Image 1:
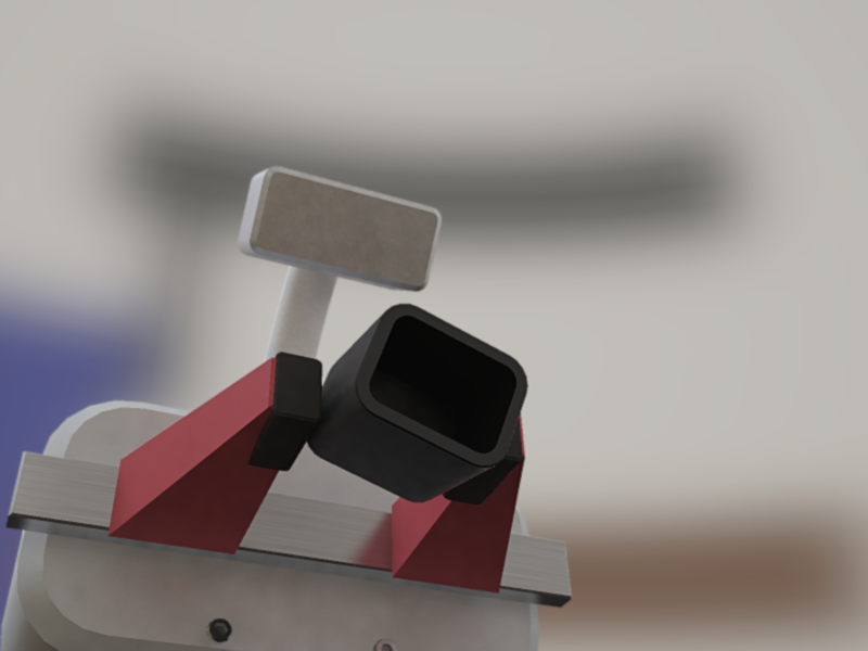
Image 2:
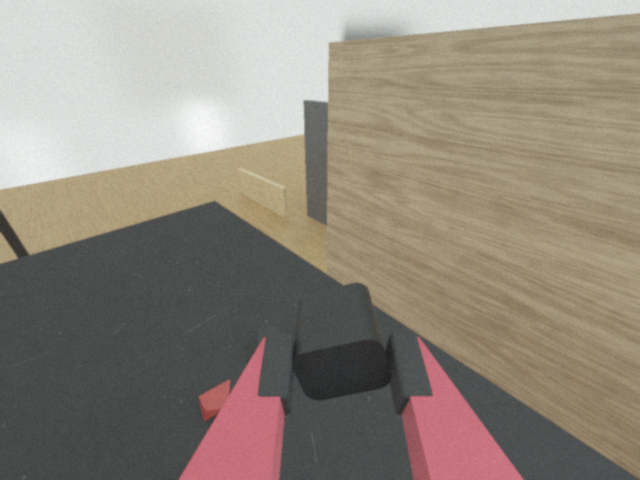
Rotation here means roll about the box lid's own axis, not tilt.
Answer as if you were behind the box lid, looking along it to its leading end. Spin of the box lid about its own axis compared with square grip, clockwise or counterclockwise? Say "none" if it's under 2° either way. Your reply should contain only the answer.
Counterclockwise
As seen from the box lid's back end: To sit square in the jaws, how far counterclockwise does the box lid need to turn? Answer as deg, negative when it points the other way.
-16.0
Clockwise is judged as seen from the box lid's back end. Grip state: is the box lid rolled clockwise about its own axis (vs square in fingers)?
No
